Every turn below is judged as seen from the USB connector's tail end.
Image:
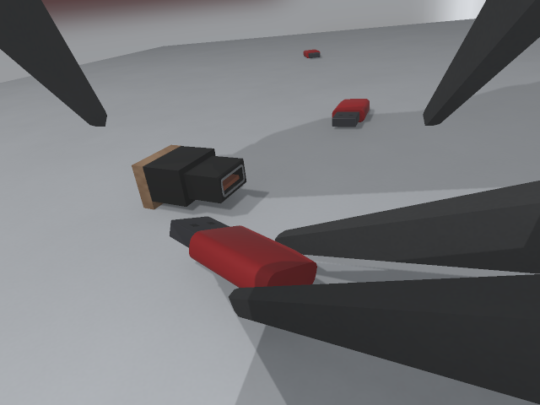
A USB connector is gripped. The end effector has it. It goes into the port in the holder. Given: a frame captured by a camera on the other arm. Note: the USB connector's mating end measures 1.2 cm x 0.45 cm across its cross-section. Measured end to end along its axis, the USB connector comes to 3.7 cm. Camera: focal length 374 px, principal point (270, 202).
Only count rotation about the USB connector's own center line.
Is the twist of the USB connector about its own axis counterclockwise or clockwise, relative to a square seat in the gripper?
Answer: Clockwise
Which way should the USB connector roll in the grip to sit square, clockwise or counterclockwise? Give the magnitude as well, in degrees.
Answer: 21° counterclockwise
